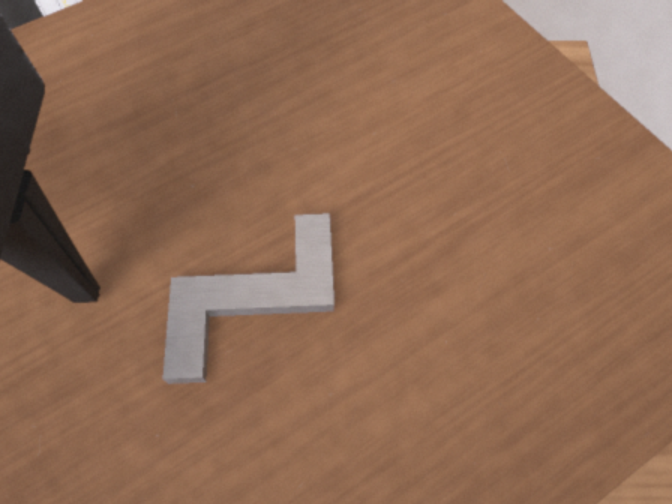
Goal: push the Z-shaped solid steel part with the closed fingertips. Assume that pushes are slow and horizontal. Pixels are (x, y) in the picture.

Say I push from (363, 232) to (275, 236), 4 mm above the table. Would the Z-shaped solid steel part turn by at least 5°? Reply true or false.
true
